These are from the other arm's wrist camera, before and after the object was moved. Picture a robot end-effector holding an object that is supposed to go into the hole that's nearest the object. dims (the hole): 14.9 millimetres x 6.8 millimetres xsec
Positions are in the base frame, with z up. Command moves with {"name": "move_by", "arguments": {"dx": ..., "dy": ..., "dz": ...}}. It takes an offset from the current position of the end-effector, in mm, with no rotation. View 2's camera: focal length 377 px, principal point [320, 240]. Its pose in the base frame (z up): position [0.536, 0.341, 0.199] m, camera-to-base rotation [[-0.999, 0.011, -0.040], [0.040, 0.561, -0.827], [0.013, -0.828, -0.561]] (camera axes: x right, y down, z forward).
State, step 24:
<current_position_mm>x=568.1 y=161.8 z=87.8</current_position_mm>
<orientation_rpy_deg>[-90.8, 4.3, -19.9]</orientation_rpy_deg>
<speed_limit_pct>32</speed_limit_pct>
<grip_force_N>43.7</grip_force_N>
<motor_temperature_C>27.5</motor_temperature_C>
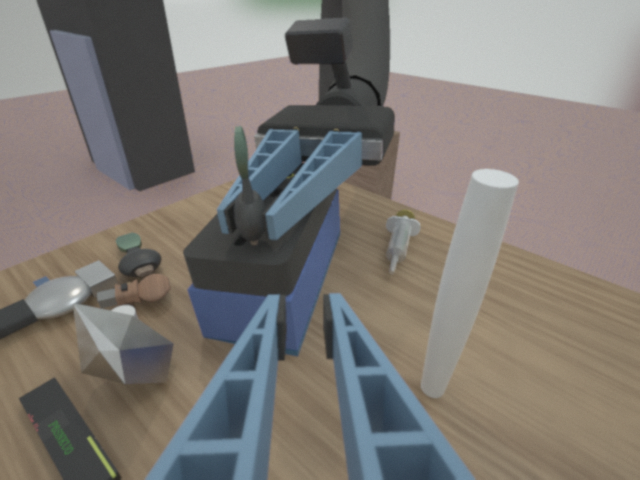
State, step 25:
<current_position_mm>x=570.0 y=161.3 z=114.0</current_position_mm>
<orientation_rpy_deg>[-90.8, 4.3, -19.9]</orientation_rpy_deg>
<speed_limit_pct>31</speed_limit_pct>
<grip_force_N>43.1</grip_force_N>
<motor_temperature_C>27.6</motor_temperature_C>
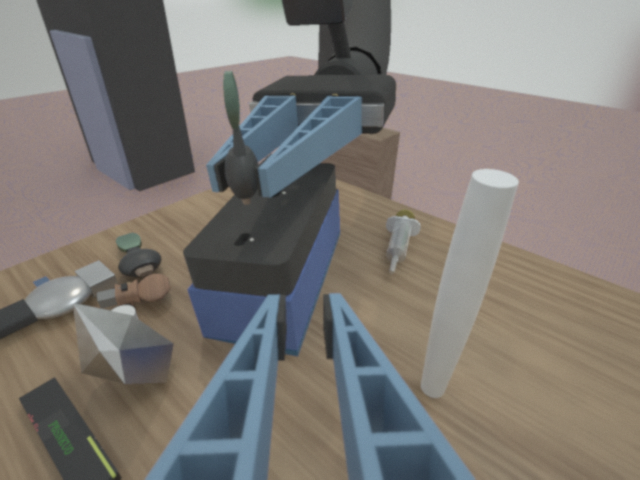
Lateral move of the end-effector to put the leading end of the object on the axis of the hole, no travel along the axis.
{"name": "move_by", "arguments": {"dx": 8.6, "dy": -7.7, "dz": -0.8}}
